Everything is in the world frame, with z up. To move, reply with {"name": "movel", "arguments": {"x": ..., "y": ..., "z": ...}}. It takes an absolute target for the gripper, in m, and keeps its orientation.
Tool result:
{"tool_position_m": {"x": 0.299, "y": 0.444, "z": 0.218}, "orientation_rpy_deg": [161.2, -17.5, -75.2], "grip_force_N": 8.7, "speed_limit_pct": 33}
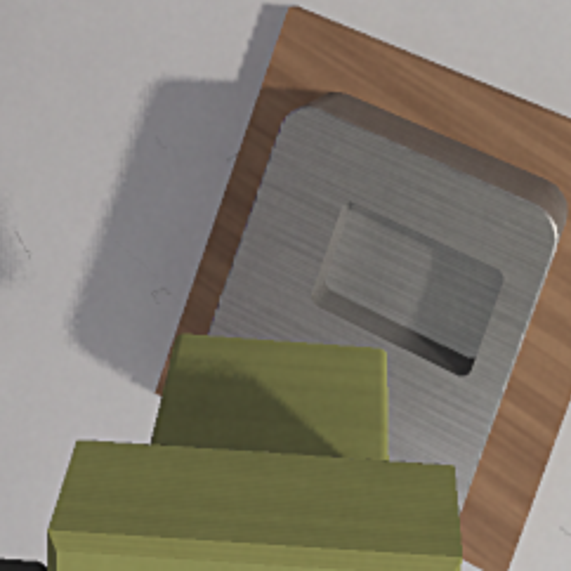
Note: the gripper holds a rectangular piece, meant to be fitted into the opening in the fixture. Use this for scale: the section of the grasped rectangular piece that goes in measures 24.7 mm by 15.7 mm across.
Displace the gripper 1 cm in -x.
{"name": "movel", "arguments": {"x": 0.289, "y": 0.444, "z": 0.218}}
